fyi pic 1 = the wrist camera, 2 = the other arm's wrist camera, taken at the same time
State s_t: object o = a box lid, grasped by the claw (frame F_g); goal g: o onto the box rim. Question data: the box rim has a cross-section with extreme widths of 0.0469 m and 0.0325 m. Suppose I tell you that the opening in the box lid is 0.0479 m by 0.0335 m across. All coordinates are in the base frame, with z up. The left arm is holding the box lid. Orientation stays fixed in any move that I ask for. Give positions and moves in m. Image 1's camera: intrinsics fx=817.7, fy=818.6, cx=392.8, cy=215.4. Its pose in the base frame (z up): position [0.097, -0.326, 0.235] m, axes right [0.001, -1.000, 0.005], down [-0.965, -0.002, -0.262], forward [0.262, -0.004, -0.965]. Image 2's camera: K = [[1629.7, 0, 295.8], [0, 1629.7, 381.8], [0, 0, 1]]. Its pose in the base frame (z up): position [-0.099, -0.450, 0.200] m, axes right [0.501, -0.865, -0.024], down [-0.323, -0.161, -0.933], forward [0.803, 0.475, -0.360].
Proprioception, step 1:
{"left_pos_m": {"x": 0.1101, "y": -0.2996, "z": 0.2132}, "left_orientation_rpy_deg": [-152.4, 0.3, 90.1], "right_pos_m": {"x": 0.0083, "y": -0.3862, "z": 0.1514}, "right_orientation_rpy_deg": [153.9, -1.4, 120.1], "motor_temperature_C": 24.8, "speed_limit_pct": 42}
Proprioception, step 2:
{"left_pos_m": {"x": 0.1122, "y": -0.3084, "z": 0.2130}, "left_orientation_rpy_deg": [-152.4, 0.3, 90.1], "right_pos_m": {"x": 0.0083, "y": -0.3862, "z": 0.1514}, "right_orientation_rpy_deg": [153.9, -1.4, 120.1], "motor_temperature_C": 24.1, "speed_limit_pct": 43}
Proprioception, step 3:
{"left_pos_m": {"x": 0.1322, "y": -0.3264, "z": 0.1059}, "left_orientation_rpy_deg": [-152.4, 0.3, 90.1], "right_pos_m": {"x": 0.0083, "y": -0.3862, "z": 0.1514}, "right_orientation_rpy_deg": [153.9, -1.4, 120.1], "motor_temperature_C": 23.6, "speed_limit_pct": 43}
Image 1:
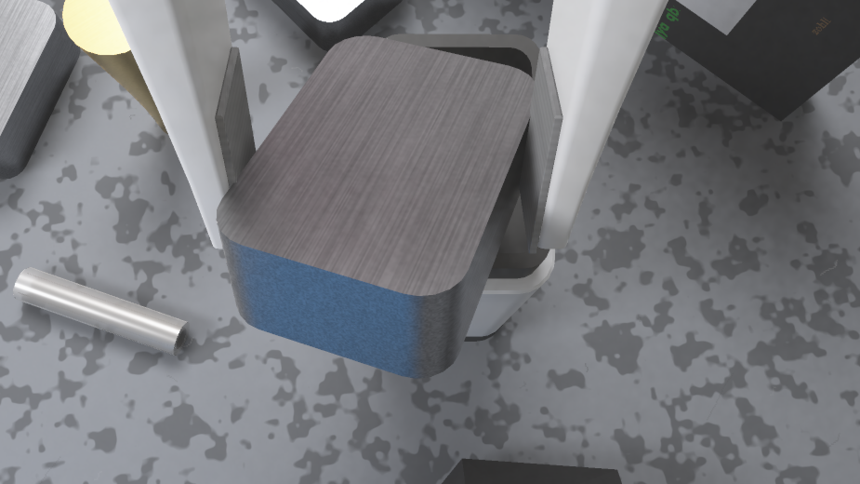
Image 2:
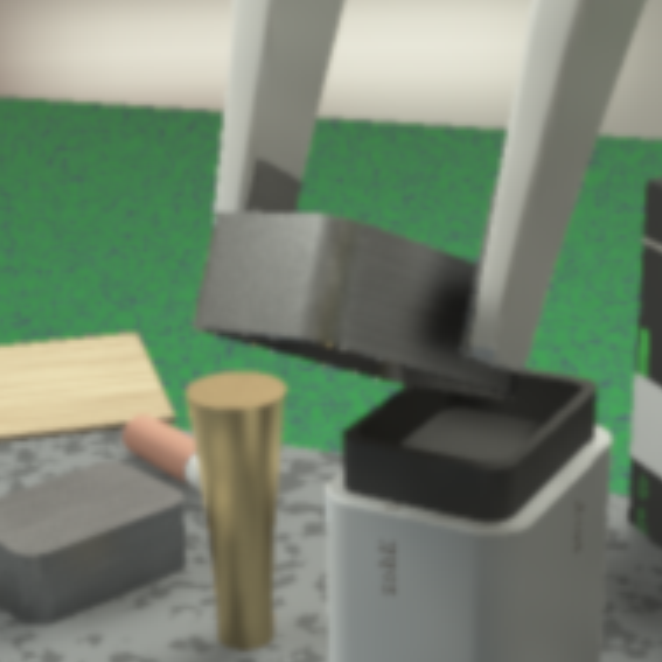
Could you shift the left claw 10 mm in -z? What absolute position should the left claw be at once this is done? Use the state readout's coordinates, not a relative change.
{"x": 0.1322, "y": -0.3264, "z": 0.0959}
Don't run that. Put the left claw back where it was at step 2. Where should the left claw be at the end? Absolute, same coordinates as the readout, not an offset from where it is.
{"x": 0.1122, "y": -0.3084, "z": 0.2130}
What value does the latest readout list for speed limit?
43%
